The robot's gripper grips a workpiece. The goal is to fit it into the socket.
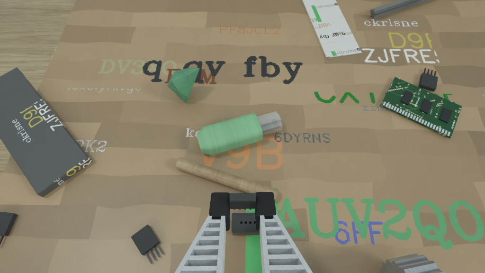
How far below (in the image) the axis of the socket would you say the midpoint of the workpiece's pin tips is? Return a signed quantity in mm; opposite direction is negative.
0.1
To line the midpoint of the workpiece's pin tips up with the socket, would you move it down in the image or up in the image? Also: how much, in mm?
up, 0.1 mm
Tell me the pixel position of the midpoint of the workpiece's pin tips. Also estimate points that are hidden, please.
(242, 208)
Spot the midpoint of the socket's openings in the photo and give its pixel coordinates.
(248, 222)
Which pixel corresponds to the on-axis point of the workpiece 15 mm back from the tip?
(242, 200)
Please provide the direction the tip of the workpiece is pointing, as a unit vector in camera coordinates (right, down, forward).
[-0.01, 0.47, 0.88]
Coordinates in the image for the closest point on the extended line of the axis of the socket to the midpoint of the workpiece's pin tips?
(249, 208)
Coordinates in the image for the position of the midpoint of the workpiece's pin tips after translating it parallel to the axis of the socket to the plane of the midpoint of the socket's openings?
(242, 222)
